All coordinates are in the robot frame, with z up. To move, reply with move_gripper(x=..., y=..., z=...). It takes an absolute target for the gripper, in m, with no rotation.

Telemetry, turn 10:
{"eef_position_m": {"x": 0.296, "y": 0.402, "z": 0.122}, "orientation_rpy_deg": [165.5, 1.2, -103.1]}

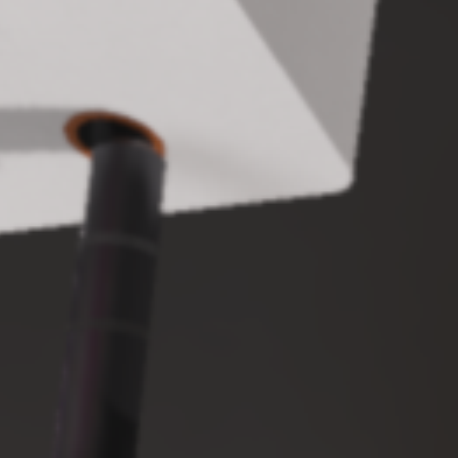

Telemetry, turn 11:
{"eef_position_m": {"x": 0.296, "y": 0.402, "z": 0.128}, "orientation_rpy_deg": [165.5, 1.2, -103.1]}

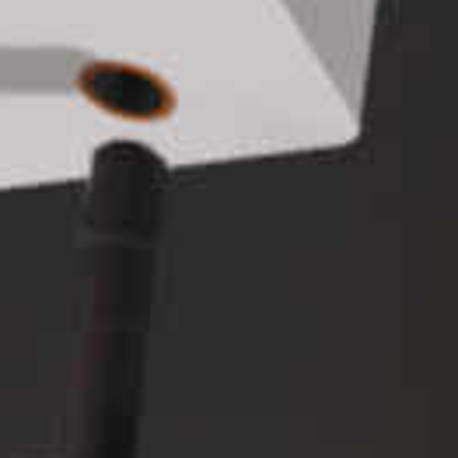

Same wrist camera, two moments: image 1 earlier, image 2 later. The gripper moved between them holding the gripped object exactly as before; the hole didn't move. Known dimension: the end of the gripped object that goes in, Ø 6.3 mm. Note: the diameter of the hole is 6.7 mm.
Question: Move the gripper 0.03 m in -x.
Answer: move_gripper(x=0.266, y=0.402, z=0.128)
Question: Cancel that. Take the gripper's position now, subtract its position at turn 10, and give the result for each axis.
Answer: {"x": 0.000, "y": 0.000, "z": 0.006}
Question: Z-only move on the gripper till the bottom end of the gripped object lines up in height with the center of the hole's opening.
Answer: move_gripper(x=0.296, y=0.402, z=0.121)
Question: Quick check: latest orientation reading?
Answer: [165.5, 1.2, -103.1]
